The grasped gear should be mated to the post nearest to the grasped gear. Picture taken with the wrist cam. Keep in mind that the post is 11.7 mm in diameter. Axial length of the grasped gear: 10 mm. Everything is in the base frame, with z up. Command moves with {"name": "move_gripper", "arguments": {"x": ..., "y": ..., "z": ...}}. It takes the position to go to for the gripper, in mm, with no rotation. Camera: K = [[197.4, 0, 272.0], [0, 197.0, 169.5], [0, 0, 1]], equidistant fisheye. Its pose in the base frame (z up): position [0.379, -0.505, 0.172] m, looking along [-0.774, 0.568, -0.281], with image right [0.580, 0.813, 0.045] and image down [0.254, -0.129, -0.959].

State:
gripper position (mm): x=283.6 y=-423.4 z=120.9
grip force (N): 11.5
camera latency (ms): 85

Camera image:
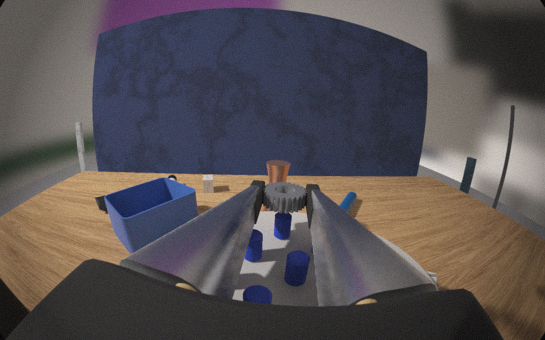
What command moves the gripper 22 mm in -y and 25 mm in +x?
{"name": "move_gripper", "arguments": {"x": 308.6, "y": -445.4, "z": 120.9}}
